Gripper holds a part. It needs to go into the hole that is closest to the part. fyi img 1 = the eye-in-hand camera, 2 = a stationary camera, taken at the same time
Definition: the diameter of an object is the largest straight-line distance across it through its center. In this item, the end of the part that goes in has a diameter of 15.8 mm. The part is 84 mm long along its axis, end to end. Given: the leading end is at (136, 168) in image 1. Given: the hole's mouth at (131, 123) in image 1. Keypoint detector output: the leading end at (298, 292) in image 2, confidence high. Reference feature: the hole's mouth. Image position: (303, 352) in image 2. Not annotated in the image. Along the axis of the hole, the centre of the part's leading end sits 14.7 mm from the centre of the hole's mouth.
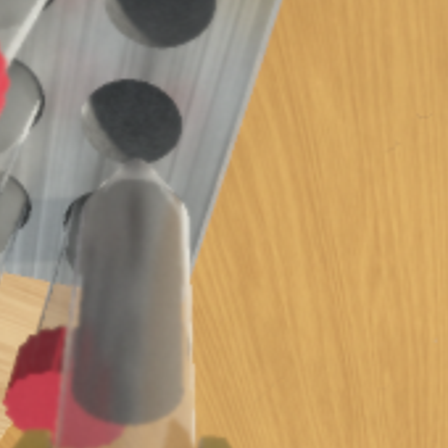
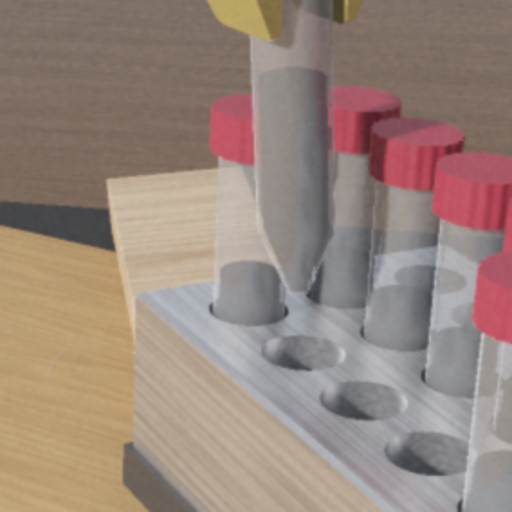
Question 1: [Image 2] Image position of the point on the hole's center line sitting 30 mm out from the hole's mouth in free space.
(311, 220)
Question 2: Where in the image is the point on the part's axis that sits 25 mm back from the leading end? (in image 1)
(132, 270)
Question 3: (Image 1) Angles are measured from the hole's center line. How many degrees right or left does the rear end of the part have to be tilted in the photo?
6° left.
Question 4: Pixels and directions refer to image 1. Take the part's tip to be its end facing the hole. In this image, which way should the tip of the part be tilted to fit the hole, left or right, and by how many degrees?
Right, 6 degrees
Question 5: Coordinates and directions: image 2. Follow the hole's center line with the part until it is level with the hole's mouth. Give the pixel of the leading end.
(294, 356)
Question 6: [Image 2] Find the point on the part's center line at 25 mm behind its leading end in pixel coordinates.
(295, 180)
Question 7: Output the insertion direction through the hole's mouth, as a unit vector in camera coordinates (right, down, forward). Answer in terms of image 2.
[-0.10, 0.91, 0.40]
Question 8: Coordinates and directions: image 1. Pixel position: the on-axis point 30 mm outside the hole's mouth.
(105, 225)
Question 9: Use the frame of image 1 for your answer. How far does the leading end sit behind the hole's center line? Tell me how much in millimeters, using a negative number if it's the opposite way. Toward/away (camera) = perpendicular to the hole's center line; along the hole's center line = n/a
-1
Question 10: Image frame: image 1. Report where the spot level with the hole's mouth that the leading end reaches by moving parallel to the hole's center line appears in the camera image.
(146, 123)
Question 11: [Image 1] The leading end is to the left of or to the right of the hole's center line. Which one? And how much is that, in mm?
right, 3 mm
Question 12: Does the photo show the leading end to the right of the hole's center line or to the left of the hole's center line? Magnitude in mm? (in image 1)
right, 3 mm
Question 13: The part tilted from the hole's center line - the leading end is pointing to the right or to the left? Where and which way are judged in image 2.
right
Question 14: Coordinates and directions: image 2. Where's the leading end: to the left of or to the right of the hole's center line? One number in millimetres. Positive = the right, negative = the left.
-2
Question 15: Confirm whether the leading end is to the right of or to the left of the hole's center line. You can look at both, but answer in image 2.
left
